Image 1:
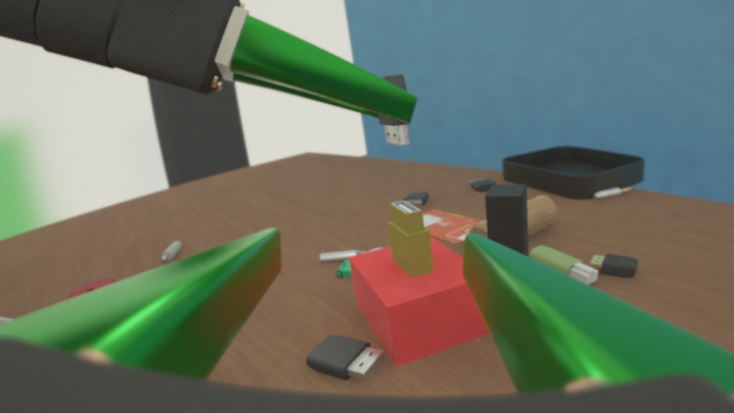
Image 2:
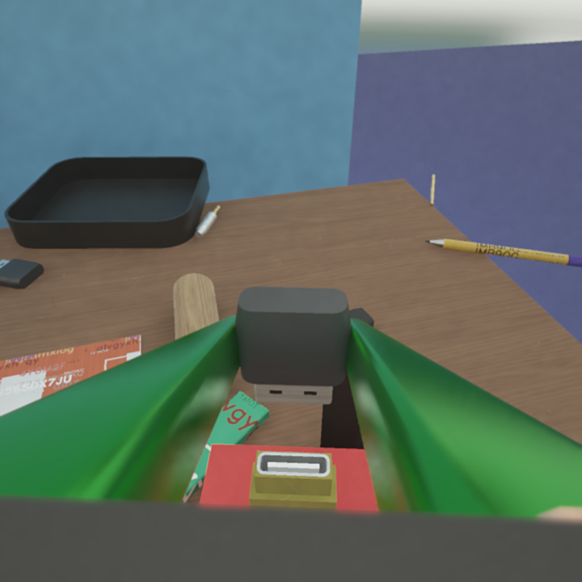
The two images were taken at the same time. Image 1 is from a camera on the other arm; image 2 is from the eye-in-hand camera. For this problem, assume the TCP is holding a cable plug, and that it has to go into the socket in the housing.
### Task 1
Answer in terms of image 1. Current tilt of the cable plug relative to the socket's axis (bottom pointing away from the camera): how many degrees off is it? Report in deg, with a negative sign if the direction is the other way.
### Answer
0

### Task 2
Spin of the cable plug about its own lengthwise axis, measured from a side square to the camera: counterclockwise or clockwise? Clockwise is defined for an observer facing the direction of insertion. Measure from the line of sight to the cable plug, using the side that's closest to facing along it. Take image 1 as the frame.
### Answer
Counterclockwise

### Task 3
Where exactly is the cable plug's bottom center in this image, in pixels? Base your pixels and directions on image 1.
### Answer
(397, 143)

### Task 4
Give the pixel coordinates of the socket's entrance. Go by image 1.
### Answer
(405, 206)

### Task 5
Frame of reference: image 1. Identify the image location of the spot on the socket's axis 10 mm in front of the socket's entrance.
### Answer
(402, 188)

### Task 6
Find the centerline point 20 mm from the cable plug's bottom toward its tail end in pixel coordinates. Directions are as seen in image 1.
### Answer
(392, 104)

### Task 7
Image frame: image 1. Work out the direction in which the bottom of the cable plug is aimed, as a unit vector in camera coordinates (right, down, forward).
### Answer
[0.14, 0.95, 0.27]

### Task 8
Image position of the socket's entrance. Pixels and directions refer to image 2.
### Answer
(293, 464)

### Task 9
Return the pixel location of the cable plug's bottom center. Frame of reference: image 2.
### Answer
(293, 396)

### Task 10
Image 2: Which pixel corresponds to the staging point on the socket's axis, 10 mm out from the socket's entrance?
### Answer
(293, 446)

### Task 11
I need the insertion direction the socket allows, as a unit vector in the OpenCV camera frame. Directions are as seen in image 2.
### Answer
[0.01, 0.78, 0.63]

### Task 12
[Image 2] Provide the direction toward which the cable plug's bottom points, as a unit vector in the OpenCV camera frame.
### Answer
[0.01, 0.78, 0.63]

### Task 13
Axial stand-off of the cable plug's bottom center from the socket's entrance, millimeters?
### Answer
34.4 mm

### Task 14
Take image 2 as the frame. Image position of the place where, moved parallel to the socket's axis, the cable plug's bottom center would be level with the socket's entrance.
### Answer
(293, 463)

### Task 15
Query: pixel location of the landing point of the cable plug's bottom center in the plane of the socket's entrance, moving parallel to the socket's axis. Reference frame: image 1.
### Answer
(405, 206)
